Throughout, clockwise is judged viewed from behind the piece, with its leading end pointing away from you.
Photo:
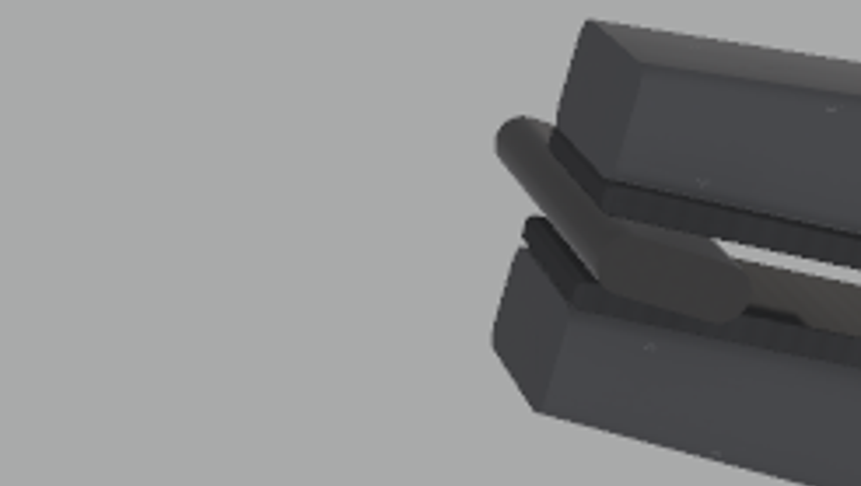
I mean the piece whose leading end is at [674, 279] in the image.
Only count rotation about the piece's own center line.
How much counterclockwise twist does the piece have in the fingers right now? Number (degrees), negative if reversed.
4
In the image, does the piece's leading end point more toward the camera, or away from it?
Toward
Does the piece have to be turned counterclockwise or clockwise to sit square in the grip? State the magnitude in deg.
Clockwise, 4°
